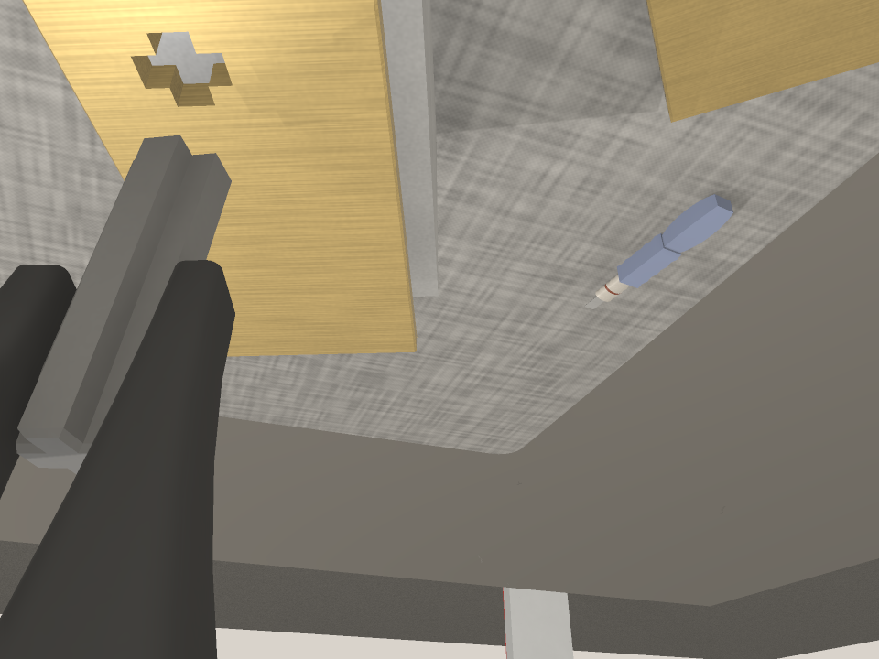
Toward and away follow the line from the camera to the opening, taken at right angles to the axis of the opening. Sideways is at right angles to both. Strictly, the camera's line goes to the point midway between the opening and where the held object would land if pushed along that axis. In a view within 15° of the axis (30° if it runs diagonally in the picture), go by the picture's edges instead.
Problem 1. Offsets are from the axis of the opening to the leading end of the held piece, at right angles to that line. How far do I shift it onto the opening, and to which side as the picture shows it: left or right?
2.8 mm to the left

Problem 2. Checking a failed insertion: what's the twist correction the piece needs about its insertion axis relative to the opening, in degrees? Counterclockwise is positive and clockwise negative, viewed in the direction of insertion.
-8°

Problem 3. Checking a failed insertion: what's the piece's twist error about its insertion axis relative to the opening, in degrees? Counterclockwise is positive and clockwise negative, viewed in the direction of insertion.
8°

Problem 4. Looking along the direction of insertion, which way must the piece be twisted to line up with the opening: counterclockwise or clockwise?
clockwise

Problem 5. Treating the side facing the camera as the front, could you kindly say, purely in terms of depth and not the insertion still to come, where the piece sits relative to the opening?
Behind it

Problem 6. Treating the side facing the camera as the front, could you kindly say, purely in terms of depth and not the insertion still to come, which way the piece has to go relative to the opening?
Toward the front

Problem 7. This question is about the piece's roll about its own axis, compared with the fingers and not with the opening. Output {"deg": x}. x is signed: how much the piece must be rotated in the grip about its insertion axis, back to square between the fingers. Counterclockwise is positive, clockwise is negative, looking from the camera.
{"deg": -8}

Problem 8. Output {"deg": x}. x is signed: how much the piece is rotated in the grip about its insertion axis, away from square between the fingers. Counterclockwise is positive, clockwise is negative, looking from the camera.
{"deg": 8}

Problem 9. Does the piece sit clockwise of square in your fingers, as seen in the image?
No

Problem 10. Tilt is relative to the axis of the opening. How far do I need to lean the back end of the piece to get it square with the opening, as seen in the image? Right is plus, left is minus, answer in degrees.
5°

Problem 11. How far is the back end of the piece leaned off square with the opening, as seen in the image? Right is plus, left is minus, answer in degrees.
-5°

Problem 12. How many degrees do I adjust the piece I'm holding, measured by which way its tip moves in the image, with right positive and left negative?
-5°
